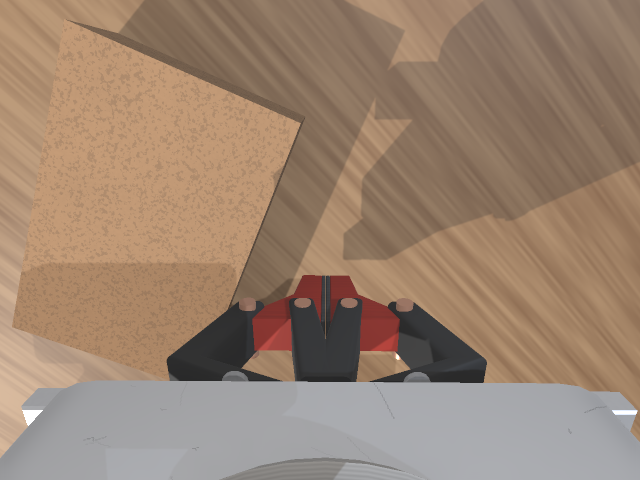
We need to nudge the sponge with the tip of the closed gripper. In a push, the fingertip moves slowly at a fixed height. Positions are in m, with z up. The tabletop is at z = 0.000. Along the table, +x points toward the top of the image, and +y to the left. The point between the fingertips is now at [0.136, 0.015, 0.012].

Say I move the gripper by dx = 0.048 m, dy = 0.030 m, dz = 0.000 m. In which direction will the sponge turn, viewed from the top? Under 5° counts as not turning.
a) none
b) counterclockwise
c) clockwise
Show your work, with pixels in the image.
The push goes from [325, 288] to [222, 142].
In the image, it goes mostly up.
The center of mass is at [159, 221].
The push's line passes right of the center of mass.
Pushing up, right of the center of mass, turns it counterclockwise.
Answer: b
